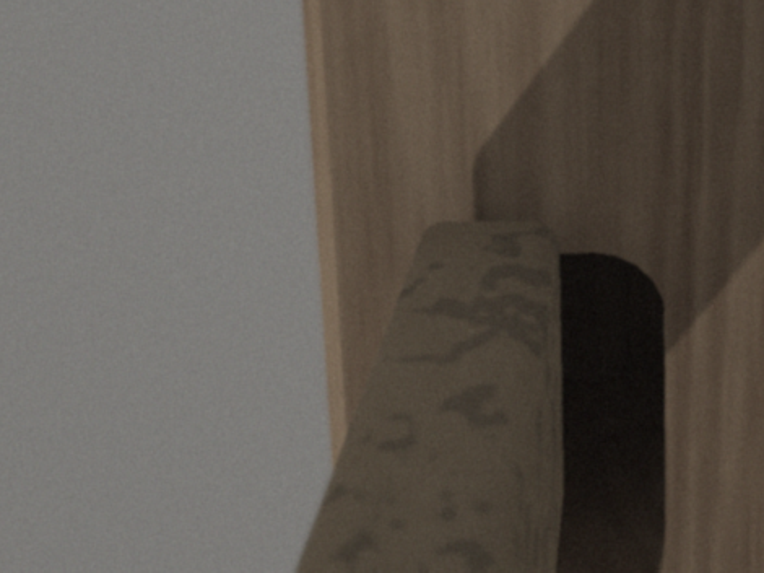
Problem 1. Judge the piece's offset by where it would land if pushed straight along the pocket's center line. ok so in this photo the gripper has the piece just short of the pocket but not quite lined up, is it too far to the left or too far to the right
too far to the left

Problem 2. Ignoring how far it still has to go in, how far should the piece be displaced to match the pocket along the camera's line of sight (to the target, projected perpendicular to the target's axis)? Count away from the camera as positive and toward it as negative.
+7.2 mm

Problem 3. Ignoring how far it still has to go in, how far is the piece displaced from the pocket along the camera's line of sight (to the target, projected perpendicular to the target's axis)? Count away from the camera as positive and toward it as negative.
-7.2 mm
